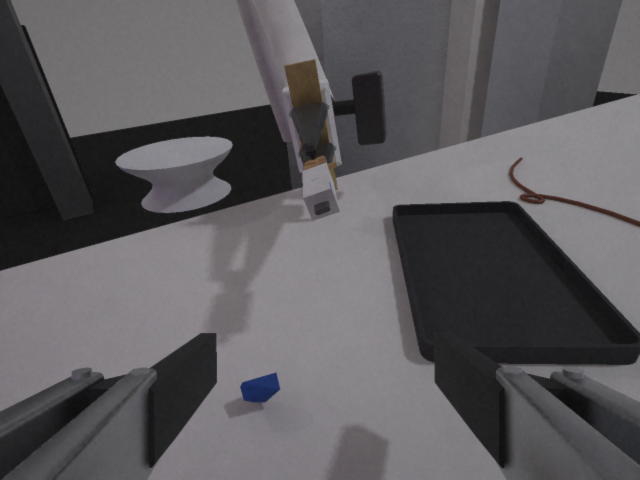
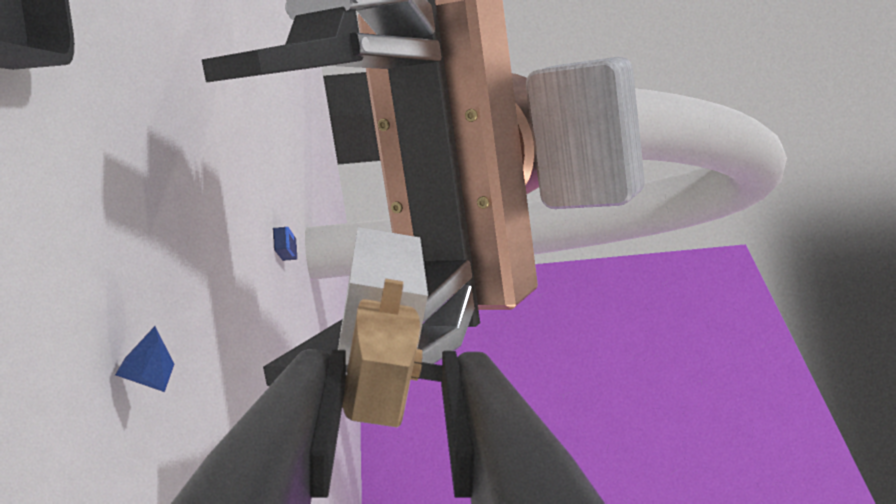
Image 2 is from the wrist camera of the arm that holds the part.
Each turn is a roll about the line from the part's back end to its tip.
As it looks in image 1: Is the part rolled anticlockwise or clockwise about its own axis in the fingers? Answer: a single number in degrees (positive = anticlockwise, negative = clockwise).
9

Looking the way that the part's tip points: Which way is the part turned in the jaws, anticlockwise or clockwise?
Clockwise

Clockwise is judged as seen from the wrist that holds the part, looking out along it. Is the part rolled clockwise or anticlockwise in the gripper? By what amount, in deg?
Clockwise, 9 degrees

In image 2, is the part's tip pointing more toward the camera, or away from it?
Away

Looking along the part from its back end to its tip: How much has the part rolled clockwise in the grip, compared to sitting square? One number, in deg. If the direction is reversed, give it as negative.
9
